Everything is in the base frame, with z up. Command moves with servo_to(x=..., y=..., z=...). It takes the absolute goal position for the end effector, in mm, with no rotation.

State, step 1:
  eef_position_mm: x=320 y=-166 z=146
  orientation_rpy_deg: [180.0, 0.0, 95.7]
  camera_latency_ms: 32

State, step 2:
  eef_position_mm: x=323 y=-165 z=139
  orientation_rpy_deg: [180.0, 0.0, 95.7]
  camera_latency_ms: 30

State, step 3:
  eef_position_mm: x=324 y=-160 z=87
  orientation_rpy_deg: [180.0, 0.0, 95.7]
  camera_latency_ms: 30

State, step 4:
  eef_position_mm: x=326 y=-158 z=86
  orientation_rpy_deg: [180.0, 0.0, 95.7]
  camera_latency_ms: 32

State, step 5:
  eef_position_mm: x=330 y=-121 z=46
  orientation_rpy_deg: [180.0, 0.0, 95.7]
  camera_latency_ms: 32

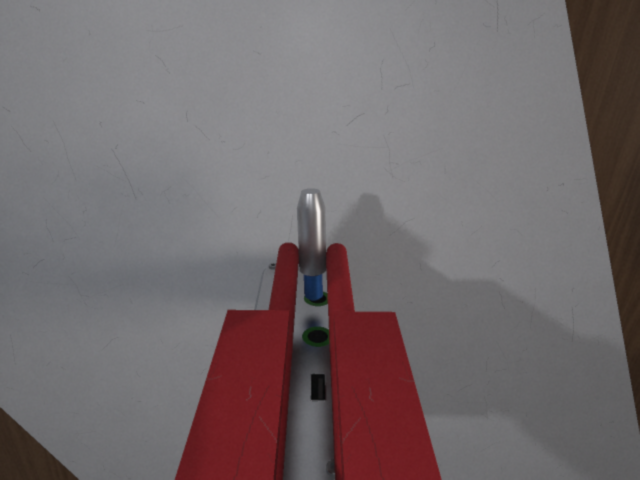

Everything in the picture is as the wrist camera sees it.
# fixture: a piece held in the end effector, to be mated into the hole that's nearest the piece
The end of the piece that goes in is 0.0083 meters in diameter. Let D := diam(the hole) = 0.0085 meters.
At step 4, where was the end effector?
x=326 y=-158 z=86
